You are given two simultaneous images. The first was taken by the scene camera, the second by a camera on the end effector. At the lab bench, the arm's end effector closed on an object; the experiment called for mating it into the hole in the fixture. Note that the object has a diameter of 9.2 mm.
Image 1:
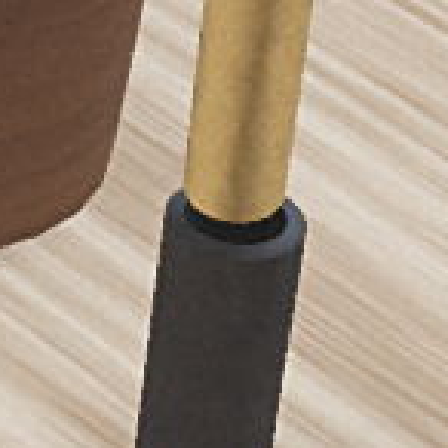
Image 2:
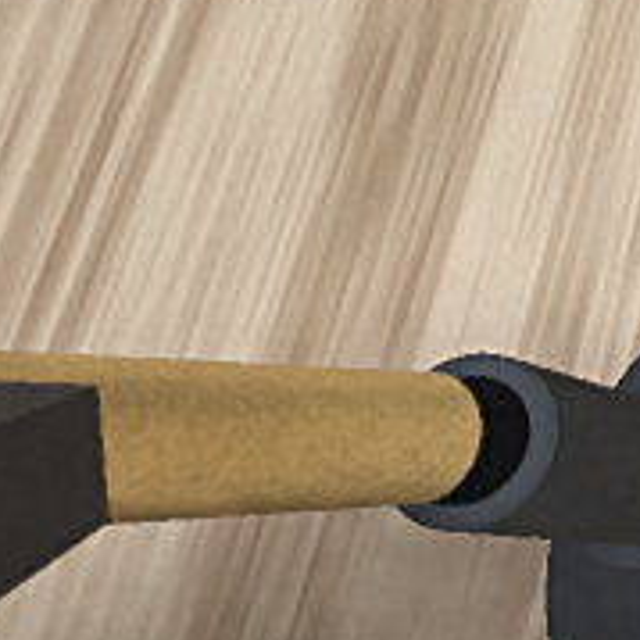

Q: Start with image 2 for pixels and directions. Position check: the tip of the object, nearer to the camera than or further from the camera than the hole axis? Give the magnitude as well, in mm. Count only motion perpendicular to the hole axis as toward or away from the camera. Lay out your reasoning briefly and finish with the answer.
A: Image 2: leading end at [434, 437], hole at [465, 440]
Image 1: leading end at [233, 196], hole at [236, 215]
Let g be the gap along the axis, d the offset away from image 2's camera, and s the offset downward in image 2
s ≈ 0.2 mm
In image 2 it looks 1.9 mm out along the axis: 0.48 g + 0.88 d = 1.9
In image 1 it looks 1.6 mm out along the axis: 0.84 g - 0.39 d - 0.38 s = 1.6
Solving: g = 2.4 mm, d = 0.9 mm
Answer: 0.9 mm further
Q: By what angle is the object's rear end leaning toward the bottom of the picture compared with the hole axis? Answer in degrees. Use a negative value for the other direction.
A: 7
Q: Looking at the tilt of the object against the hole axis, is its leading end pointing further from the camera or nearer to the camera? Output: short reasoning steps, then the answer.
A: If it were straight, the object would be seen about 30° from end-on
It's seen about 38° from end-on
Its rear end leans 38 - 30 = 8° further from the camera, so its leading end points nearer to the camera
Answer: nearer
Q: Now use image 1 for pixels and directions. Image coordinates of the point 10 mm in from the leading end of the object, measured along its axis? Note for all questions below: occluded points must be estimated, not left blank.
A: [244, 112]
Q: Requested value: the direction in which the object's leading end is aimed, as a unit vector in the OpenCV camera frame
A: [-0.08, 0.59, 0.80]
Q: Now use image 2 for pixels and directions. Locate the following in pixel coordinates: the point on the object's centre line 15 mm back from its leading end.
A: [260, 438]
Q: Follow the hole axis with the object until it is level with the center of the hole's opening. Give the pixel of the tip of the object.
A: [452, 440]
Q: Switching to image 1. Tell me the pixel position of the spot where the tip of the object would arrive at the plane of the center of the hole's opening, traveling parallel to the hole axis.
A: [230, 219]
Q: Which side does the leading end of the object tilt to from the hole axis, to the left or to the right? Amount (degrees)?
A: 0°
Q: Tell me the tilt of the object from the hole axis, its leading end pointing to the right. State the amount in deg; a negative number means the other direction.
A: 0
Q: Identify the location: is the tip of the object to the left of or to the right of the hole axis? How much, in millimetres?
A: 0.5 mm left
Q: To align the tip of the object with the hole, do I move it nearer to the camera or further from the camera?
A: further
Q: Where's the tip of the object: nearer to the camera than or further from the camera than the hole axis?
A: nearer
